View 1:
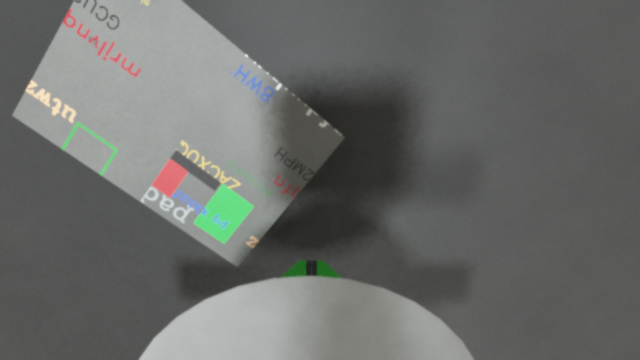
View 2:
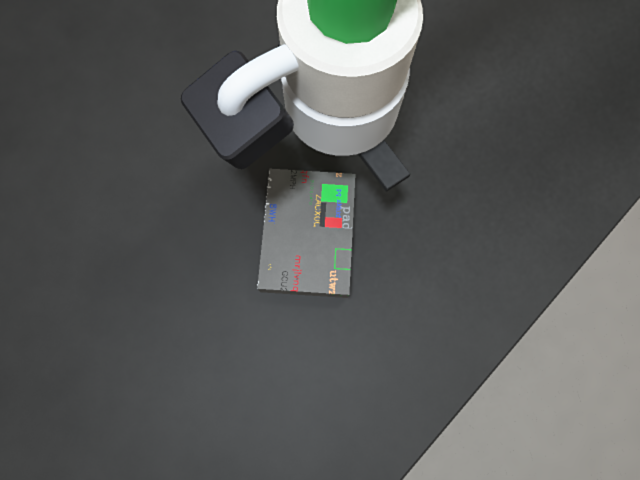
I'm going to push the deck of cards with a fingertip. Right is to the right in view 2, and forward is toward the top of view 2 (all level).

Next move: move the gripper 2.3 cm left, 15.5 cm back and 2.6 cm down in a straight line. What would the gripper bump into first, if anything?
The deck of cards
